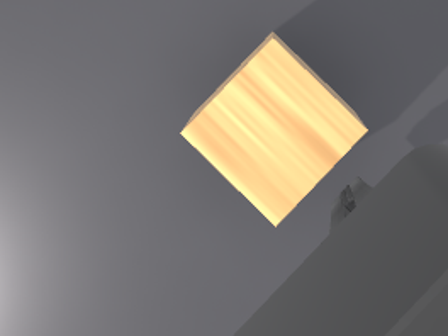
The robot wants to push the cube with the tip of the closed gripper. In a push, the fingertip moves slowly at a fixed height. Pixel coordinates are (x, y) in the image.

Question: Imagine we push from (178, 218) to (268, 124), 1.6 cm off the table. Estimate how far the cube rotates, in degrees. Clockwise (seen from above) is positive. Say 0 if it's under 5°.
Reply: 0
